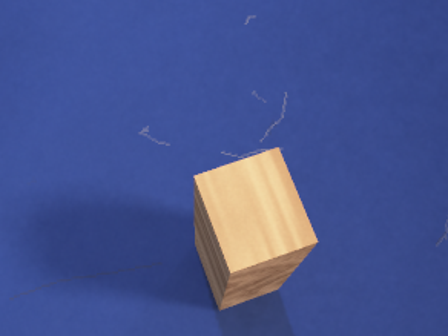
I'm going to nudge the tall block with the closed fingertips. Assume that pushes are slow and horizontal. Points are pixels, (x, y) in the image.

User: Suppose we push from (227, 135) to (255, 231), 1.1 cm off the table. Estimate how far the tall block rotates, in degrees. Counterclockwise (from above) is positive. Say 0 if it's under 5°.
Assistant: -26

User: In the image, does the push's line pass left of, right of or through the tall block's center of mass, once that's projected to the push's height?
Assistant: Right of it

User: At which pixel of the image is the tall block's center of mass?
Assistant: (243, 243)
